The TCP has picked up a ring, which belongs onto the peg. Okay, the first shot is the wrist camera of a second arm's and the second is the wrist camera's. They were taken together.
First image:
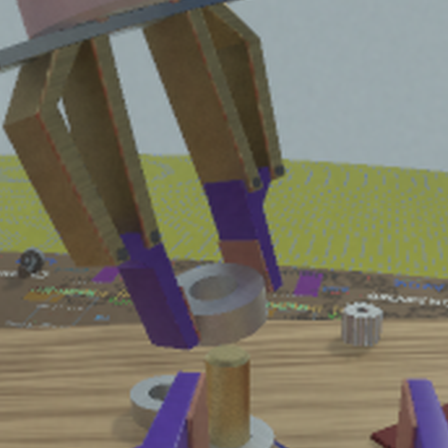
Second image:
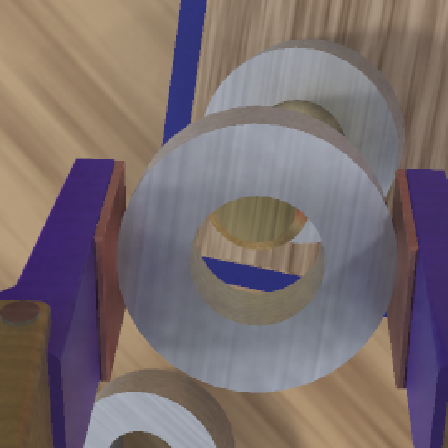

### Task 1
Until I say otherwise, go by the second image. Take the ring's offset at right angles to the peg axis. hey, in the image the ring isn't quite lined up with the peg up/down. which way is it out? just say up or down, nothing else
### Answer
down
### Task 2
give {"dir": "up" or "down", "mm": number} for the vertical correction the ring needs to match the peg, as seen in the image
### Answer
{"dir": "up", "mm": 1}
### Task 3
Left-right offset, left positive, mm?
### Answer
-5 mm
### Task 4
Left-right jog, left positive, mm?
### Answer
5 mm
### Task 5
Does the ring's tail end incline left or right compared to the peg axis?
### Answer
right
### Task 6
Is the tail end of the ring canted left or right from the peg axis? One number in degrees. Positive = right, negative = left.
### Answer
11
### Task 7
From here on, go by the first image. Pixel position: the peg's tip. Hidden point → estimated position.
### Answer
(227, 352)
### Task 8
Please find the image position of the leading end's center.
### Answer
(218, 318)
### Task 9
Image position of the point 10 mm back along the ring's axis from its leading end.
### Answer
(214, 297)
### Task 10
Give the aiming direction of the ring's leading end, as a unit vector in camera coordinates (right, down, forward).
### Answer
[0.05, 0.80, 0.60]
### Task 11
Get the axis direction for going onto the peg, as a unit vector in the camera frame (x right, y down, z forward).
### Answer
[-0.06, 0.88, 0.47]
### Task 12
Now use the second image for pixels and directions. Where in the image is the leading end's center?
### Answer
(259, 233)
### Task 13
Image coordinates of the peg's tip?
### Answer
(254, 199)
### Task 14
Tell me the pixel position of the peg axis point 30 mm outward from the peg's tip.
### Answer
(211, 250)
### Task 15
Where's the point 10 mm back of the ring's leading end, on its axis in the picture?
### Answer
(258, 252)
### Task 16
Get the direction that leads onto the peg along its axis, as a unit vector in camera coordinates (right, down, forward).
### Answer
[0.16, -0.22, 0.96]
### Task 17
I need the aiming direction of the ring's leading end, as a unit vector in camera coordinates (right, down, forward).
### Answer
[-0.03, -0.23, 0.97]
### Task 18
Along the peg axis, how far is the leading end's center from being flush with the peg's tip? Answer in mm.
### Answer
17 mm
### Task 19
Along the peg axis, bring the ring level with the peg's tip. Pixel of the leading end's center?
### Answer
(280, 205)
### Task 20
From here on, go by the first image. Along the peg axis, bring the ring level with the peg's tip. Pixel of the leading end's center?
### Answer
(218, 356)
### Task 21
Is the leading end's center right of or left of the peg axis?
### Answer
left
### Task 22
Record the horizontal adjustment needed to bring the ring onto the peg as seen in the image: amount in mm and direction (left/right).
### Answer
4 mm right
